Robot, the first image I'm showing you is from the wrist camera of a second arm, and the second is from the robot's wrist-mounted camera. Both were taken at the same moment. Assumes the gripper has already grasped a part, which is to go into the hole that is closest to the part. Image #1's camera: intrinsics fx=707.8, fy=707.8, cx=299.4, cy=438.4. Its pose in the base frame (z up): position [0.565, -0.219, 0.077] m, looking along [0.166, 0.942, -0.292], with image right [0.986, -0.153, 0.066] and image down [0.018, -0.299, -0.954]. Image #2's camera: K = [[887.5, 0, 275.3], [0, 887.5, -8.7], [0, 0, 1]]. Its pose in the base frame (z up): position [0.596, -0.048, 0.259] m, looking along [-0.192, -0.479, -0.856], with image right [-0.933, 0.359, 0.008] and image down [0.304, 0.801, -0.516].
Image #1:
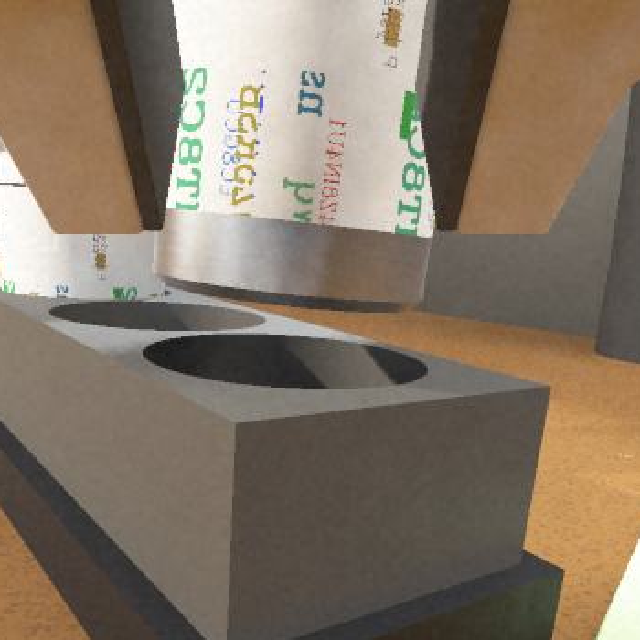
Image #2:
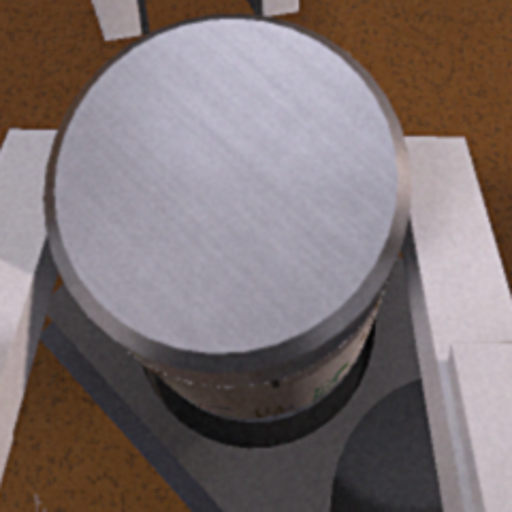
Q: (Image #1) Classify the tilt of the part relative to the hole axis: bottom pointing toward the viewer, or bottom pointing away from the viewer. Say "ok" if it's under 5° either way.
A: ok

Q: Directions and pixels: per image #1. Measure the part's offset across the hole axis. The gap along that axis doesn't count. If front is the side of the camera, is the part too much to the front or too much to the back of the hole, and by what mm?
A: Too much to the front, 1 mm.

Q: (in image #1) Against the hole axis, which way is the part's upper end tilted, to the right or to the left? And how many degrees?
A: 2° right

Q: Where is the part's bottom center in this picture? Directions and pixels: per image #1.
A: (287, 294)

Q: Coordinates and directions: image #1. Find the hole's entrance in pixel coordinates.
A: (286, 356)

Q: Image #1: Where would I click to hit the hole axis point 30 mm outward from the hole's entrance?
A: (296, 190)

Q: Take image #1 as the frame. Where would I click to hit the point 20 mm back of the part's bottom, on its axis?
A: (299, 179)

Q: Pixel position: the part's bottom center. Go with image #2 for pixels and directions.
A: (255, 295)

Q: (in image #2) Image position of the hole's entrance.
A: (255, 314)

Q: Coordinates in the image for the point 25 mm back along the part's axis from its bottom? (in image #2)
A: (249, 269)

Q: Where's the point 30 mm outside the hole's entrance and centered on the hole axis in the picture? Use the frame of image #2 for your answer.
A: (254, 282)

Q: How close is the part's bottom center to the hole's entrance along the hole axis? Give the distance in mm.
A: 12 mm

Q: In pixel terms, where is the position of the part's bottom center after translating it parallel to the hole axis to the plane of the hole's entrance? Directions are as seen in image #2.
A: (256, 307)

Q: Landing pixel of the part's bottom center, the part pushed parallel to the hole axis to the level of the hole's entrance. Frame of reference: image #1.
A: (283, 357)

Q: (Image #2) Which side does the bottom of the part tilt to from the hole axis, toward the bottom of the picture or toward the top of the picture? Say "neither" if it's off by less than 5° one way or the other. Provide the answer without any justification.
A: neither

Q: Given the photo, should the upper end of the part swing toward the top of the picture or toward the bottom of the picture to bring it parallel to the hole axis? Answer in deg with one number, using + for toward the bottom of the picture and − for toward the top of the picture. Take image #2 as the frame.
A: -1

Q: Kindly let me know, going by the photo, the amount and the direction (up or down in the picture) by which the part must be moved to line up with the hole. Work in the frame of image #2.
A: Down, 1 mm

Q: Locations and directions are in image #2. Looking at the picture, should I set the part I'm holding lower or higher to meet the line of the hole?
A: lower
